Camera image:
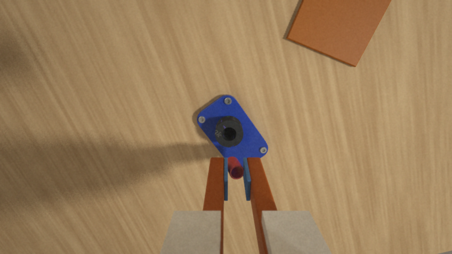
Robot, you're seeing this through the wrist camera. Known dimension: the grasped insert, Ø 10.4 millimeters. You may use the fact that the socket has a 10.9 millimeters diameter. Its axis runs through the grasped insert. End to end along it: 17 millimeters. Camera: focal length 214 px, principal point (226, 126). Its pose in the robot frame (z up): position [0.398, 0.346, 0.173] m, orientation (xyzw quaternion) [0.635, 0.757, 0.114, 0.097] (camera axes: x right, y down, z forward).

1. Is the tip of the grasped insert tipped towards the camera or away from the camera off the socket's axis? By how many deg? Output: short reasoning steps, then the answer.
Tip at (231, 163)
10 mm back along its center line: (234, 168)
If it were straight, that would be at (232, 169)
The difference has a component of 0.8 px towards the camera
At about 1.27 px/mm, that's 0.8 / 1.27 = 0.6 mm
Its rear end leans asin(0.6 / 10) = 3° that way, so its tip points away from the camera
Answer: away, 3°
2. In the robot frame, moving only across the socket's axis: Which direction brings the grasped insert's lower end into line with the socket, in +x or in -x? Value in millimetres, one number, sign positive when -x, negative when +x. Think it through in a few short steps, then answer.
Move right ≈ -0.9 mm, along [-0.22, 0.97, 0.00]
Move away from the camera ≈ -20.7 mm, along [0.97, 0.22, 0.00]
x: -0.9 × -0.22 + -20.7 × 0.97 = -19.9 mm
Answer: 19.9
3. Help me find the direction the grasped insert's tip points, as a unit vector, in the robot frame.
[0.11, -0.17, -0.98]
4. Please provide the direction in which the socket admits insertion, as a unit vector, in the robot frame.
[0.00, 0.00, -1.00]
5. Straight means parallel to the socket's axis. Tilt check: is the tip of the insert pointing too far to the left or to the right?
left
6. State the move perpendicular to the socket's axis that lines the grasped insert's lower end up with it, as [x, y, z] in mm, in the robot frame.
[-19.9, -5.5, 0.0]
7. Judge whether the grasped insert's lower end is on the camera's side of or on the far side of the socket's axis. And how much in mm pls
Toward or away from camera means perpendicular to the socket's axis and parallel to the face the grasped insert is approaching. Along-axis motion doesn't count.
far side, 20.7 mm
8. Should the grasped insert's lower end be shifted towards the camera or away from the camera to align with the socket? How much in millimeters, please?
towards, 20.7 mm
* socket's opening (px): (229, 134)
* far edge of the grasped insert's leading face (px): (232, 169)
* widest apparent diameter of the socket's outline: 14 px
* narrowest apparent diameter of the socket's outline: 14 px
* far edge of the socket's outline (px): (229, 140)
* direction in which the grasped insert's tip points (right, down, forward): [-0.19, -0.22, 0.96]
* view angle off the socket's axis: 19°
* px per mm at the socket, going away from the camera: 1.3
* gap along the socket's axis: 6.9 mm
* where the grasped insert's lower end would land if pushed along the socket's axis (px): (231, 159)
